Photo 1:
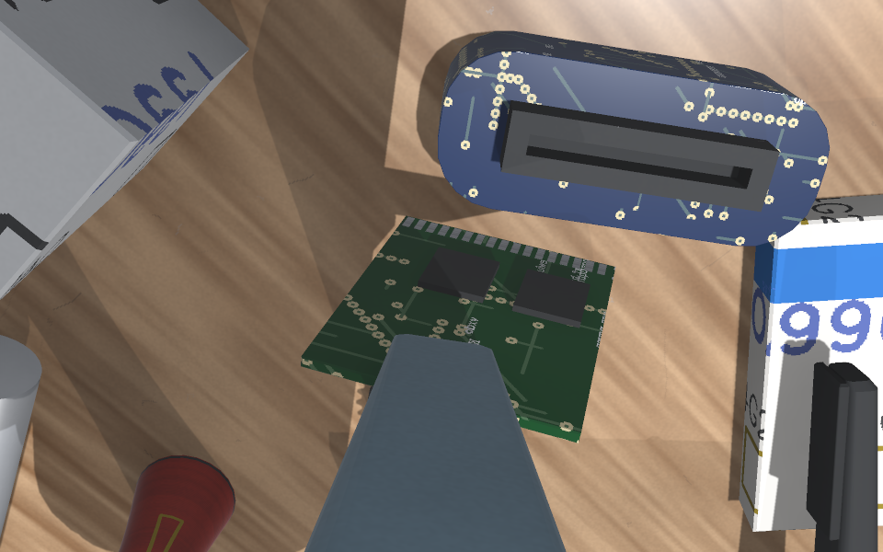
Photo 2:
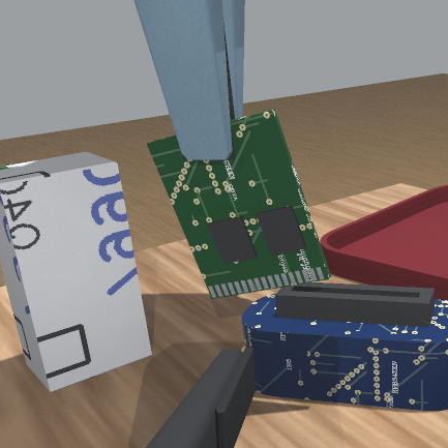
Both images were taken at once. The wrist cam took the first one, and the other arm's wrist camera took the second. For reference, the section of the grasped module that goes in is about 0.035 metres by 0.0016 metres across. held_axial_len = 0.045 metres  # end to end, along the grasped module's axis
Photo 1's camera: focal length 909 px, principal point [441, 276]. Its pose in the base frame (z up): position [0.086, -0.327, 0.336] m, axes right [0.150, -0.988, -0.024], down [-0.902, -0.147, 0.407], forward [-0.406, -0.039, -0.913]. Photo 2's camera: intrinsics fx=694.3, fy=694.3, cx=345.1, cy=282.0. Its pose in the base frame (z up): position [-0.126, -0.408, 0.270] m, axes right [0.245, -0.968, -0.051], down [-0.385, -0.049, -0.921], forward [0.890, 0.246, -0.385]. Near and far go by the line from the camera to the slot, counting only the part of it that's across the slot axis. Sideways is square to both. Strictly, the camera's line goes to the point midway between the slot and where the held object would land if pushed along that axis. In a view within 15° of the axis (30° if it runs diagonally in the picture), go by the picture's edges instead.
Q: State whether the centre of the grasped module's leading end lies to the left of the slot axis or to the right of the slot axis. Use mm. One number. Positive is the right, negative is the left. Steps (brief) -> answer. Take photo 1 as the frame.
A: Leading end at [508, 244], slot at [639, 162]
Gap along the axis ≈ 6.4 mm
Pushed straight in, it lands at [506, 230]
Its miss has a component of 147.3 px to the left
Scale that way ≈ 6.1 px/mm
Offset = 147.3 / 6.1 = 24.1 mm
So: -24.1
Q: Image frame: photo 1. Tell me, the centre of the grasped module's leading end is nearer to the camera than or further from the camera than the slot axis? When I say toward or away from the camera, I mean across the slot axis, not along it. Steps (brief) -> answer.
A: Photo 1: leading end at [508, 244], slot at [639, 162]
Photo 2: leading end at [270, 288], slot at [354, 291]
Let g be the gap along the axis, d the offset away from photo 1's camera, and s the offset to the right in photo 1
s ≈ -24.1 mm
In photo 1 it looks 0.6 mm out along the axis: 0.34 g + 0.91 d + 0.22 s = 0.6
In photo 2 it looks 2.0 mm out along the axis: 0.92 g - 0.39 d + 0.1 s = 2.0
Solving: g = 6.5 mm, d = 4.1 mm
So: Further
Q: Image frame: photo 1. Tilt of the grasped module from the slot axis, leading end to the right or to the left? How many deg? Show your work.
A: Leading end at [508, 244]
20 mm back along its center line: [481, 302]
If it were straight, that would be at [514, 297]
The difference has a component of 33.0 px to the left
At about 6.96 px/mm, that's 33.0 / 6.96 = 4.7 mm
Its back end leans asin(4.7 / 20) = 14° that way, so its leading end points to the right
So: Right, 14°
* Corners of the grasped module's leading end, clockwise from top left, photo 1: [406, 215], [615, 266], [613, 274], [405, 223]
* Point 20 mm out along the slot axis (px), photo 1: [663, 202]
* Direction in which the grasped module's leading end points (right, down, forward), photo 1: [0.26, -0.44, 0.86]
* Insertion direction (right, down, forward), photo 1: [0.02, -0.41, 0.91]
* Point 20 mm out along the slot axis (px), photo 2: [350, 224]
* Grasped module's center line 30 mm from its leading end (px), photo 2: [230, 184]
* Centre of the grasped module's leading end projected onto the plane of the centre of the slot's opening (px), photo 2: [272, 310]
